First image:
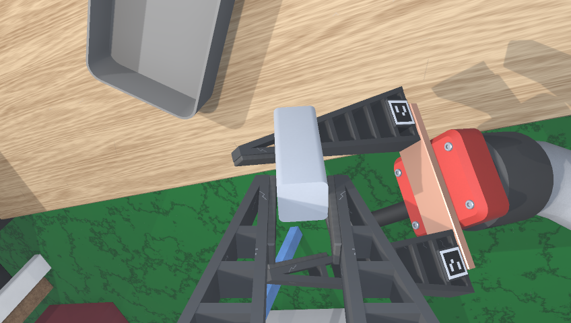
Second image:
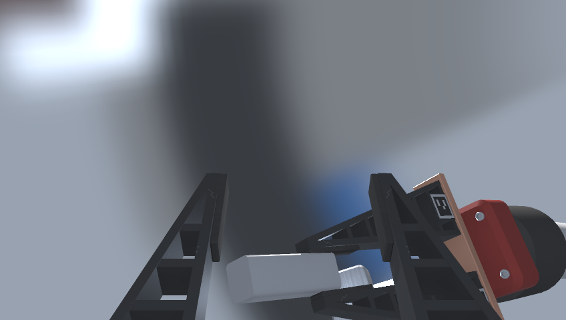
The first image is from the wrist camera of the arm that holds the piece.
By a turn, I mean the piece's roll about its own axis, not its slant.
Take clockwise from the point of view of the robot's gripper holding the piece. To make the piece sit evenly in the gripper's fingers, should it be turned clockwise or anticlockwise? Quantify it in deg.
Clockwise, 3°
